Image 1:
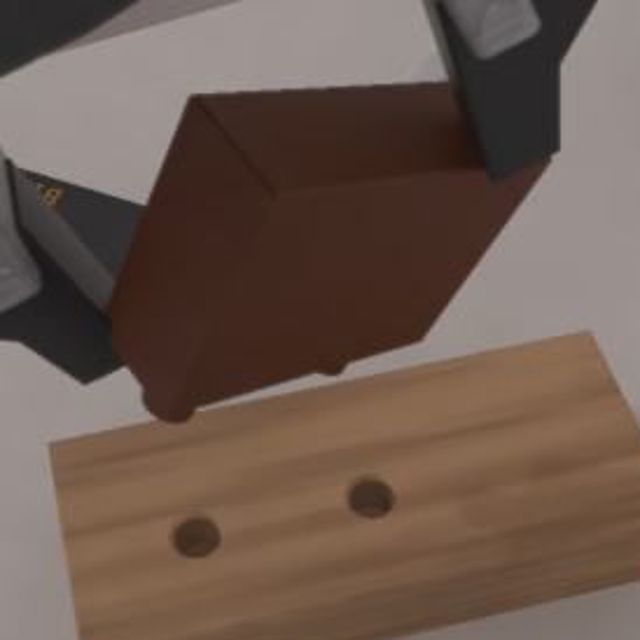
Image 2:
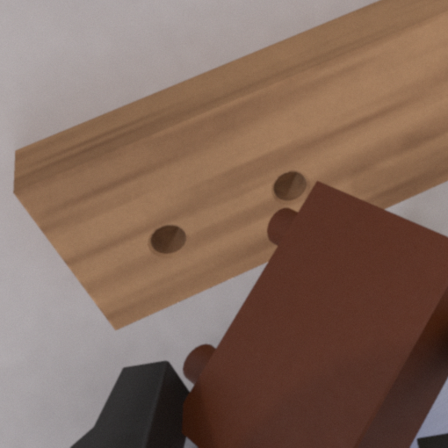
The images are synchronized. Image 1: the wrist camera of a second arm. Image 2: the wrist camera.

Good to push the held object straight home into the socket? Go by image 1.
Not yet. Swing the held object's rear end 26° to the left and 4° nearer to the camera, pivoting on its leading end. Twist it 24° clockwise, as seen from its rear end. Move the held object 0.4 cm to the right and 0.4 cm nearer to the camera. Then guide it straight in.
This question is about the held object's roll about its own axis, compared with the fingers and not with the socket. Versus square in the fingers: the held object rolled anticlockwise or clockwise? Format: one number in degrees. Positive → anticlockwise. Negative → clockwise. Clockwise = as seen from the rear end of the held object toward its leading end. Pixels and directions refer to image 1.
23
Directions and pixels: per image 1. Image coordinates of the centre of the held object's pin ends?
(248, 380)
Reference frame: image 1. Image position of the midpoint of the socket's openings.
(285, 515)
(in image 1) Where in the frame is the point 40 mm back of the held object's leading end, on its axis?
(380, 151)
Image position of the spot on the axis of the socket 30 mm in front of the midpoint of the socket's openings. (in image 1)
(276, 401)
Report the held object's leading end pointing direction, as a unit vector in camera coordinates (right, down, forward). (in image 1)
[-0.43, 0.54, 0.73]
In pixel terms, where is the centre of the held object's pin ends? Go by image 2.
(239, 291)
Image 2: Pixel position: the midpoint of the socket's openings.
(230, 214)
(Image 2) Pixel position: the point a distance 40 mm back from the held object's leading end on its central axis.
(395, 390)
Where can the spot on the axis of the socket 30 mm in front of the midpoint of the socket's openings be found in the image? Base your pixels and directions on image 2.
(261, 298)
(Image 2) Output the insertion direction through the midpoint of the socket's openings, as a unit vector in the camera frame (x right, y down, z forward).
[-0.35, -0.55, 0.76]
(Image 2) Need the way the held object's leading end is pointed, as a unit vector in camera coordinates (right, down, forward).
[-0.72, -0.32, 0.62]
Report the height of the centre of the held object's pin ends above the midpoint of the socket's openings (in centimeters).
3.0 cm
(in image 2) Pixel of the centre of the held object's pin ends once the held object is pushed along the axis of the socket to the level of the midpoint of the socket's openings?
(210, 205)
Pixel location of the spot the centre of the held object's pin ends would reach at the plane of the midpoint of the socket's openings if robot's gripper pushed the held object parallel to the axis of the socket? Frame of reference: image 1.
(261, 498)
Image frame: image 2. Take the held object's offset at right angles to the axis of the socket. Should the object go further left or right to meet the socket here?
right
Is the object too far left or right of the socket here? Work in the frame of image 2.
left
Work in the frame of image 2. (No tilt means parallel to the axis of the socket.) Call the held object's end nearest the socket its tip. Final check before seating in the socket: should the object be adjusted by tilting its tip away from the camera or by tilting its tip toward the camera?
It should be adjusted by tilting its tip 2° toward the camera.
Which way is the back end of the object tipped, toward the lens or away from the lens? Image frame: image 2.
Toward the lens
